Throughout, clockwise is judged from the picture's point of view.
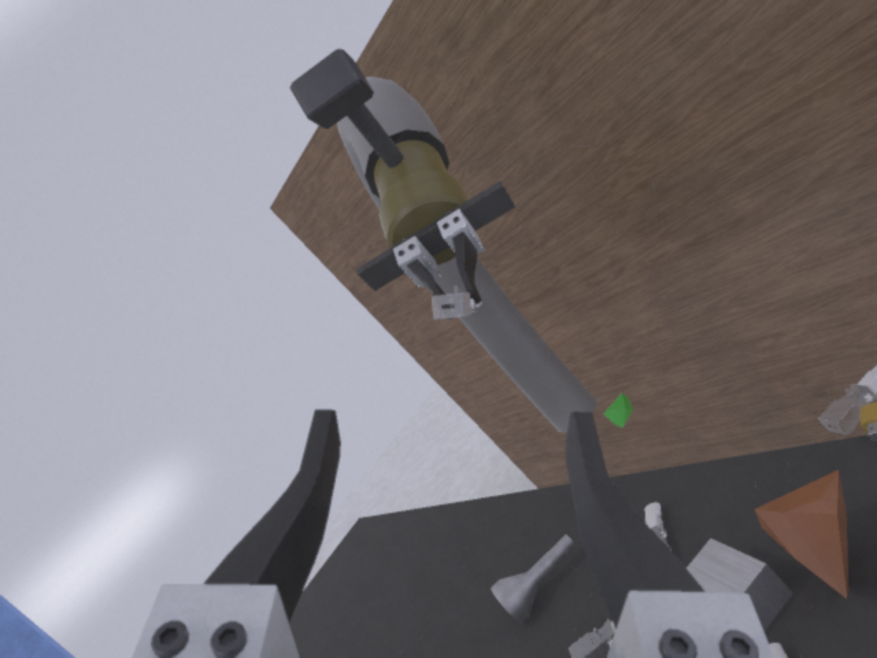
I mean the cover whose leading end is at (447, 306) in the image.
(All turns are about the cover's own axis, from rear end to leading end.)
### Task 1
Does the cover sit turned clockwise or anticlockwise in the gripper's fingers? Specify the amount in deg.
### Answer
23.7 degrees clockwise
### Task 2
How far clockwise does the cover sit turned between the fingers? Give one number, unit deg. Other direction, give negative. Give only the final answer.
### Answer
+23.7
